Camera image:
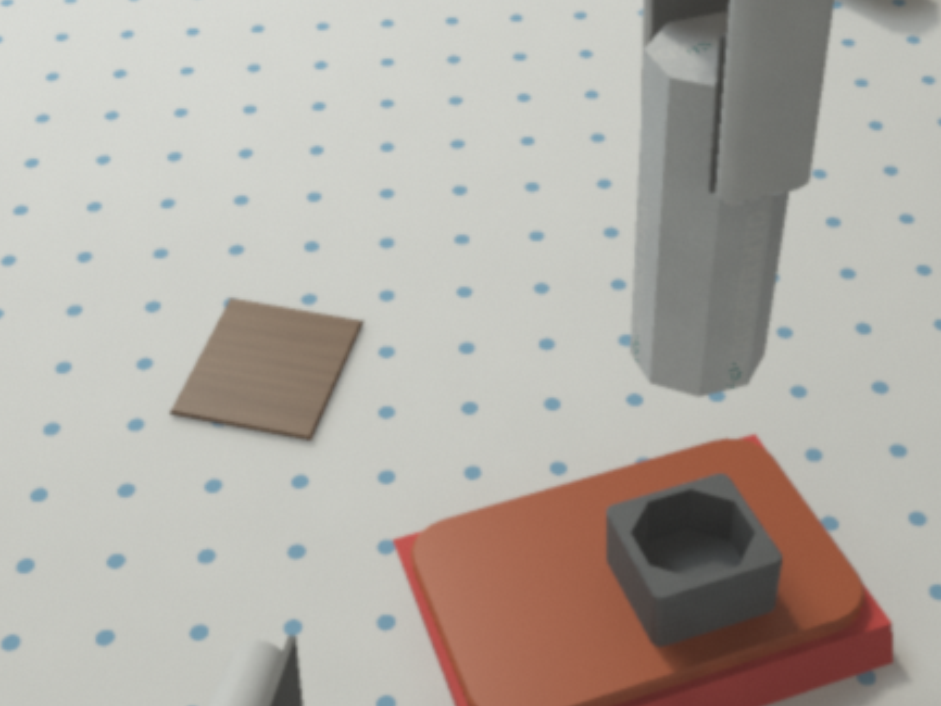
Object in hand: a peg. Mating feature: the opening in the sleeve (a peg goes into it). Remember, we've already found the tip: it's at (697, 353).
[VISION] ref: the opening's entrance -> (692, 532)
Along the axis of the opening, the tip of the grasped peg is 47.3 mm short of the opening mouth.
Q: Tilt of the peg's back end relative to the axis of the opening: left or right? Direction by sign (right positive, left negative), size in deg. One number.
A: 1
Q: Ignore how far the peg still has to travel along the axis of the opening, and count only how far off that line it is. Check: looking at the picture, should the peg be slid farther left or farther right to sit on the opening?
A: Farther right
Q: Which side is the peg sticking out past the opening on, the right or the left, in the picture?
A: left
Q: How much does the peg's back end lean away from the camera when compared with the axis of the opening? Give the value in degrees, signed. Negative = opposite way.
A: 1
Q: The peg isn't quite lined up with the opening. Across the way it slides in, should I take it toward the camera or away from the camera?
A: toward
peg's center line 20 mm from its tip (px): (705, 265)
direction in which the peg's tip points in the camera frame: [0.02, 0.64, 0.77]
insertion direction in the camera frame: [0.05, 0.63, 0.78]
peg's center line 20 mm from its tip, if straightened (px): (703, 265)
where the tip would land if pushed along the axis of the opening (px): (685, 522)
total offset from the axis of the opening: 3.5 mm
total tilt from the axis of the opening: 2°
